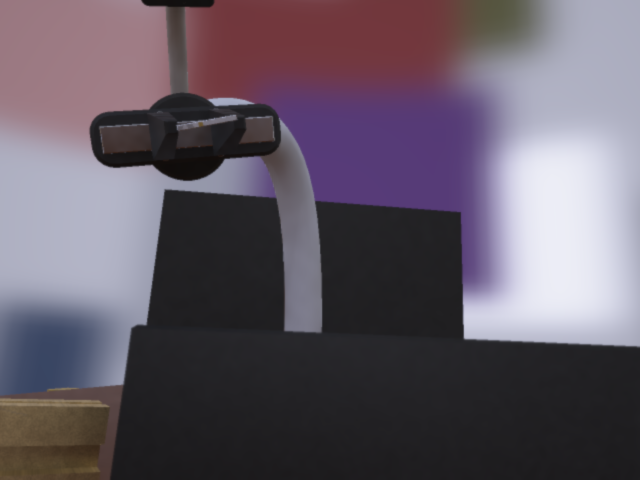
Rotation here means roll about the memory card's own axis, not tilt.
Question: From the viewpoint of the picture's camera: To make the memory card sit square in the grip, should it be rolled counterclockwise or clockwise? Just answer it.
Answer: clockwise
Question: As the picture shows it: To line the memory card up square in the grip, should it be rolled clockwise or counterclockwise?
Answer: clockwise
